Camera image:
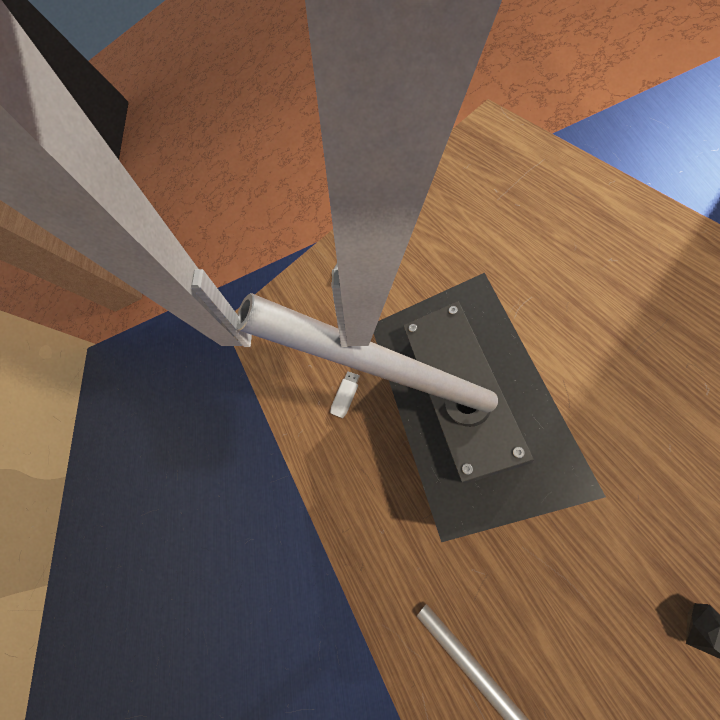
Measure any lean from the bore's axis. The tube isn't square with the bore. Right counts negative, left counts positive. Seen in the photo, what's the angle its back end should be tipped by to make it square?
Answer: -26.5°
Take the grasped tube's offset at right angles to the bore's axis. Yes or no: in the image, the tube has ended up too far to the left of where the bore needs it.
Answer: No
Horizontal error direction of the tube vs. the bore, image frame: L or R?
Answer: R
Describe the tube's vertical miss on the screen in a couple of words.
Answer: Too far down
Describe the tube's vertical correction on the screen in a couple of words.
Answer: Move it up
